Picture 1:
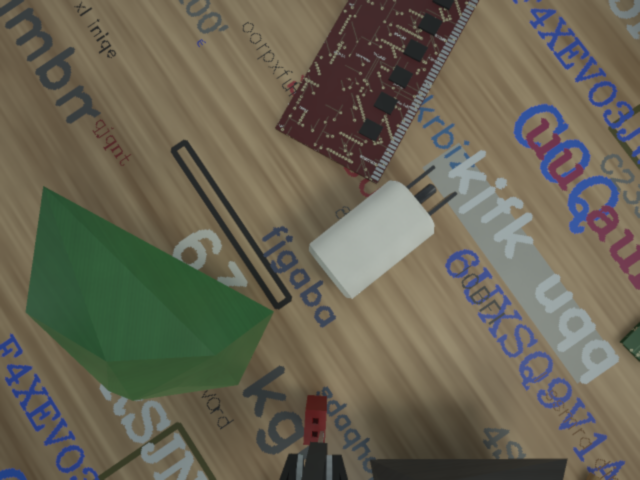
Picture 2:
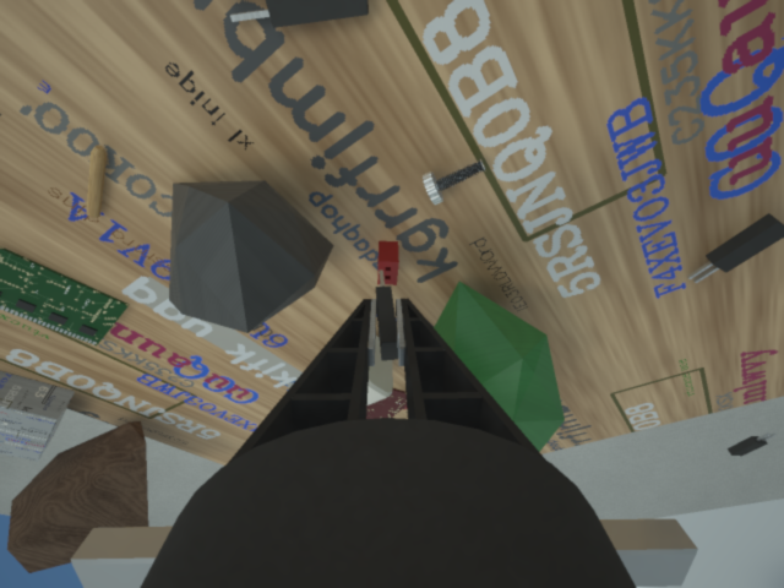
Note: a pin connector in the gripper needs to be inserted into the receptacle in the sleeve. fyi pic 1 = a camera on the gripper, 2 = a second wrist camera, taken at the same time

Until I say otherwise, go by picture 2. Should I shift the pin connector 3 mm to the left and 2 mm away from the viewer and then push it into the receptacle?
No. That move goes the wrong way. Swing the pin connector's back end 5° to the left, pivoting on its tip. Roll it 3° clockwise, as seen from its back end. Move the pin connector 3 mm to the right and 2 mm away from the viewer. Then slide it straight in.
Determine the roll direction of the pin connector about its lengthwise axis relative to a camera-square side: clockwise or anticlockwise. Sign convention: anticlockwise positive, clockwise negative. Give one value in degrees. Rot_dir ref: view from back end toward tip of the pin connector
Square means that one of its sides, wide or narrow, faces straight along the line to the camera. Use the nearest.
-4
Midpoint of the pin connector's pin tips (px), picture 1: (322, 439)
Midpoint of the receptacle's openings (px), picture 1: (315, 427)
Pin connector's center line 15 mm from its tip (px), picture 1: (317, 464)
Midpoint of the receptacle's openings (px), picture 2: (388, 273)
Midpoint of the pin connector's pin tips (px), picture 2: (381, 275)
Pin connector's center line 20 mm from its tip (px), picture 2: (385, 311)
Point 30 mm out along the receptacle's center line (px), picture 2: (388, 328)
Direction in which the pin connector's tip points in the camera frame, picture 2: [-0.10, -0.72, 0.68]
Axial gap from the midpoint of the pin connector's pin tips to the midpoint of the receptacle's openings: 4 mm
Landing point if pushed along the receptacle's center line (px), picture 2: (381, 269)
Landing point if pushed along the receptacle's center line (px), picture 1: (322, 434)
